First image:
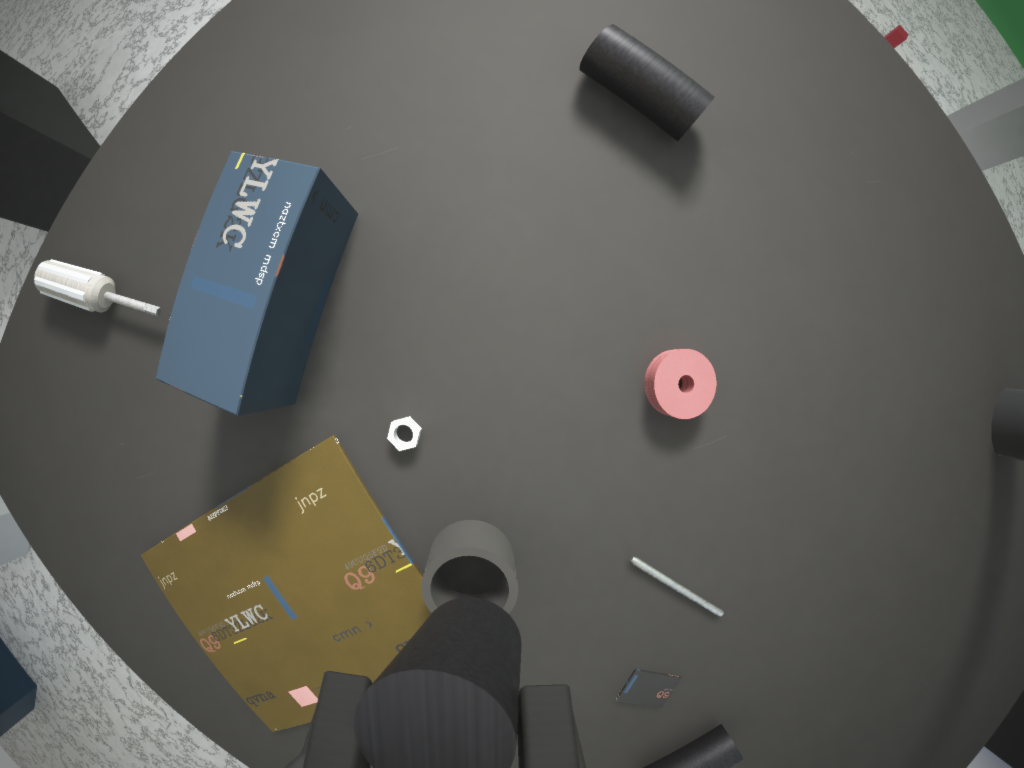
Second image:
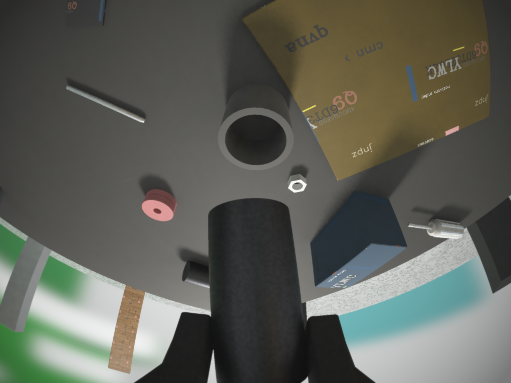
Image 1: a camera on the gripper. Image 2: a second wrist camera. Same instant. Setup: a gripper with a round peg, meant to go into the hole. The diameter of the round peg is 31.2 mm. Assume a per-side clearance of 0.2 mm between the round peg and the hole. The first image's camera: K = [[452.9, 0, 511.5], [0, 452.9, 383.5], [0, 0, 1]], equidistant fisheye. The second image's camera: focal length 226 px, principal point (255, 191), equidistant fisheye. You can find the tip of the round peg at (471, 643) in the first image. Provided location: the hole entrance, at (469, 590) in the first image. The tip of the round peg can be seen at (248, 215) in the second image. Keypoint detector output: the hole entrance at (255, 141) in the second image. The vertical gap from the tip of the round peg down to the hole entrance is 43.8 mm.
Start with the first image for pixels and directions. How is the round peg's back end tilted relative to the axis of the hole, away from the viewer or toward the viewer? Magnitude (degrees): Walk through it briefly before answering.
Tip at (471, 643)
50 mm back along its center line: (442, 716)
If it were straight, that would be at (467, 762)
The difference has a component of 37.8 px toward the viewer
At about 2.88 px/mm, that's 37.8 / 2.88 = 13.1 mm
Its back end leans asin(13.1 / 50) = 15° that way, so its tip points away from the viewer
Answer: 15° toward

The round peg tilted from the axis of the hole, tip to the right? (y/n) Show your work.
Tip at (471, 643)
50 mm back along its center line: (442, 716)
If it were straight, that would be at (467, 762)
The difference has a component of 26.1 px to the left
At about 4.72 px/mm, that's 26.1 / 4.72 = 5.5 mm
Its back end leans asin(5.5 / 50) = 6° that way, so its tip points to the right
Answer: yes

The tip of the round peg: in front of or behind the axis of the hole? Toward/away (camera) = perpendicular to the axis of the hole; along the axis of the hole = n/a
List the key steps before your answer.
The first image: tip at (471, 643), hole at (469, 590)
The second image: tip at (248, 215), hole at (255, 141)
Let g be the gap along the axis, d the offset away from the first image's camera, and s the offset to the right in the first image
s ≈ 1.4 mm
In the first image it looks 17.2 mm out along the axis: 0.47 g + 0.88 d - 0.01 s = 17.2
In the second image it looks 28.1 mm out along the axis: 0.57 g - 0.82 d + 0.02 s = 28.1
Solving: g = 43.8 mm, d = -3.8 mm
Answer: in front

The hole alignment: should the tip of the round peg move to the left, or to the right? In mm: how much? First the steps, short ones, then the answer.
Tip at (471, 643), hole at (469, 590)
Gap along the axis ≈ 43.8 mm
Pushed straight in, it lands at (473, 582)
Its miss has a component of 3.6 px to the right
Scale that way ≈ 2.51 px/mm
Offset = 3.6 / 2.51 = 1.4 mm
Answer: 1.4 mm left

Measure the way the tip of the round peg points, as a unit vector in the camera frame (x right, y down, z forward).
[0.04, 0.23, 0.97]

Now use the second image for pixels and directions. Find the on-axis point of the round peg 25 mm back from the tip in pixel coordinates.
(253, 281)

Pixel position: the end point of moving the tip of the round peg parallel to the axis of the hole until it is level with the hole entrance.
(252, 148)
